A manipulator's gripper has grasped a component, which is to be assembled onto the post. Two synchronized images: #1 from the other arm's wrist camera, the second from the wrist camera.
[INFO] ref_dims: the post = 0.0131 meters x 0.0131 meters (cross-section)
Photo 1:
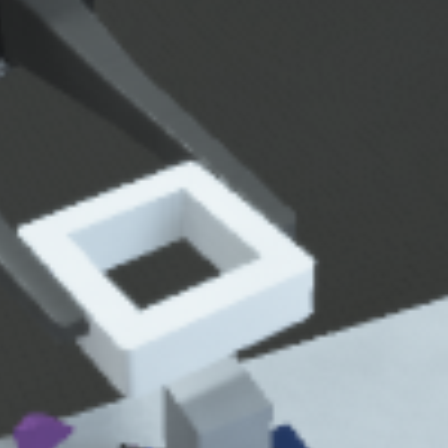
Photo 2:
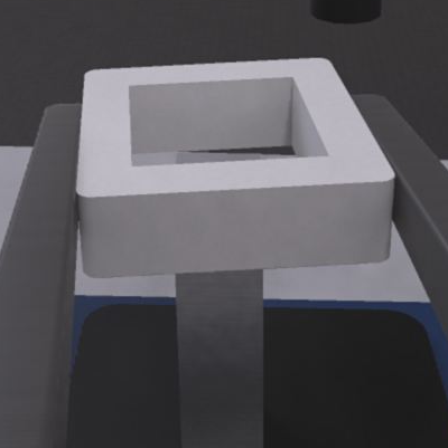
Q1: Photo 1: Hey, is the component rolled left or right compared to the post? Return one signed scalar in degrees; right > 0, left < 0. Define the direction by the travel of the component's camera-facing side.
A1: 7
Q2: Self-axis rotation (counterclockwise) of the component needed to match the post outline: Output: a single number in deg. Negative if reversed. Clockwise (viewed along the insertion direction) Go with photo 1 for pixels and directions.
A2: -7
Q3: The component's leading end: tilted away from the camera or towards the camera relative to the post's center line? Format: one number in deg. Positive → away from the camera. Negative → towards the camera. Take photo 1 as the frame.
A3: 0
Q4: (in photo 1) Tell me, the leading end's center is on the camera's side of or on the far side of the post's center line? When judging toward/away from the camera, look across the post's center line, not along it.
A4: Far side
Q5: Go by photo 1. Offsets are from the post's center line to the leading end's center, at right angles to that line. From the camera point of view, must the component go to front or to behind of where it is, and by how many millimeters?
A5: To front, 15.0 mm
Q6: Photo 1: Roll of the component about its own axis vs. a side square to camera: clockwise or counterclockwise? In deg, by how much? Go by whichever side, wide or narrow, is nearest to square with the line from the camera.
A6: 31° counterclockwise
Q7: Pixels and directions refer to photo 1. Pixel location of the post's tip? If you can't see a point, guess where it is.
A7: [217, 392]
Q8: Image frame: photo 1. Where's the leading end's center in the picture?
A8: [164, 296]
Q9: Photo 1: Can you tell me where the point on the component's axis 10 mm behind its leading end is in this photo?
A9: [162, 248]
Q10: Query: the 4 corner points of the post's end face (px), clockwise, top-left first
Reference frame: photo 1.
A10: [162, 380], [233, 354], [273, 405], [199, 434]
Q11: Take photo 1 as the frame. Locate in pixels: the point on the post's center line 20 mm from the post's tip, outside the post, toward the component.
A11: [218, 297]
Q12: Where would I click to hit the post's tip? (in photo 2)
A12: [217, 174]
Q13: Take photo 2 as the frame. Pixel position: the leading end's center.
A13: [221, 191]
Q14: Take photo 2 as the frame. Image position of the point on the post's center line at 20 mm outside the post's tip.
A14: [215, 51]
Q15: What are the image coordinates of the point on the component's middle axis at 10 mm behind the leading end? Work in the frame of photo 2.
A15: [219, 122]
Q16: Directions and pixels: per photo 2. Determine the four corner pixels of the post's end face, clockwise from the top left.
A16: [176, 153], [260, 153], [263, 197], [171, 196]
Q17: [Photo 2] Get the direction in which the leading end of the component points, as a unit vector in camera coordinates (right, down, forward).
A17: [0.05, 0.94, 0.34]
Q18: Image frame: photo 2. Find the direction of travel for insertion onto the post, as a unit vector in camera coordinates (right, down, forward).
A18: [0.05, 0.94, 0.34]
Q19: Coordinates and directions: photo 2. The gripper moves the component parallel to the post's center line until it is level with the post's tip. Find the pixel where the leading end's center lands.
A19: [221, 239]
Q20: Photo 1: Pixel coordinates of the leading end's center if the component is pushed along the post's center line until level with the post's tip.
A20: [165, 329]
